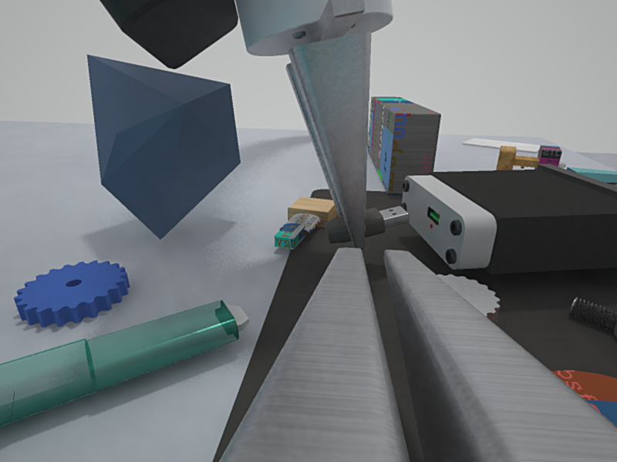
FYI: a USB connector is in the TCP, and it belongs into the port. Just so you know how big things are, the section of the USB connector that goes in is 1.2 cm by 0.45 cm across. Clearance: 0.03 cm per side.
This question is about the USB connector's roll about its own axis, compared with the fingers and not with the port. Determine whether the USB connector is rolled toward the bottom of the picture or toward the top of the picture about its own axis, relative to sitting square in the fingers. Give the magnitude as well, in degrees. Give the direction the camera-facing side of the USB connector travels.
Down, 4°
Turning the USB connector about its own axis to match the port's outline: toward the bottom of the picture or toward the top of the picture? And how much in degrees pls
Down, 3°
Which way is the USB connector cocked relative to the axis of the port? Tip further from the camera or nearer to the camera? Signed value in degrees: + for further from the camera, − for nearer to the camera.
-5
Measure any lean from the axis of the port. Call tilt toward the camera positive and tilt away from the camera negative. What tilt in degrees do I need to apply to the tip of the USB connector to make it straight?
-5°
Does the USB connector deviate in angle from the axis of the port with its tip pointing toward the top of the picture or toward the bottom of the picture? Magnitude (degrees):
Up, 12°
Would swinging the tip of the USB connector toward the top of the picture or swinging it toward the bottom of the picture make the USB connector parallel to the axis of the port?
Down
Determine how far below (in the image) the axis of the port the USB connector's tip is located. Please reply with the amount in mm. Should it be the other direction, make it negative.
-1.3
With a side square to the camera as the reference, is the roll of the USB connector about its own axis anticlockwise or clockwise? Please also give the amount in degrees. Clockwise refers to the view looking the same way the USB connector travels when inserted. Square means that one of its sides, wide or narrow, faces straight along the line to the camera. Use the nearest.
Clockwise, 23°
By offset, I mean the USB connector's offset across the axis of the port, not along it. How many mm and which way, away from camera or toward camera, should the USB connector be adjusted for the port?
4.4 mm toward the camera.
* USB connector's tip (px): [404, 213]
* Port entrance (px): [433, 215]
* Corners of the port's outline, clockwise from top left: [428, 205], [439, 215], [438, 225], [427, 215]
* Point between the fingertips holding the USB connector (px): [353, 240]
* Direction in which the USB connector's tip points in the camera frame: [0.97, -0.24, 0.01]
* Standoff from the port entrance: 12.0 mm
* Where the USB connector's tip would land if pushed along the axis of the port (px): [429, 212]
